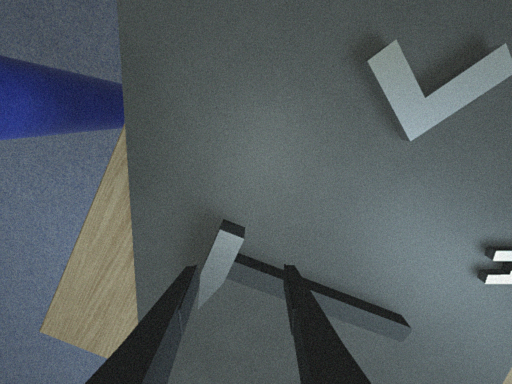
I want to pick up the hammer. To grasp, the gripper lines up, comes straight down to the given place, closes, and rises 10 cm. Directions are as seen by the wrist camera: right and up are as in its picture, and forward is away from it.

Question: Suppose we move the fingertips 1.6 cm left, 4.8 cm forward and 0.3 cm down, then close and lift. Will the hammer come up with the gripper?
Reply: No

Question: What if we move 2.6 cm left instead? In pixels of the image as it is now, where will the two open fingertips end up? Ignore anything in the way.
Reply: [158, 275] and [243, 274]

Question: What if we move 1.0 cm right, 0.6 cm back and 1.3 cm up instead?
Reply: [211, 256] and [300, 256]

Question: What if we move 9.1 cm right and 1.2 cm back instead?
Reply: [345, 281] and [437, 281]

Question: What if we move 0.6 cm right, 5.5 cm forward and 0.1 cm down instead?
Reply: [220, 254] and [282, 254]
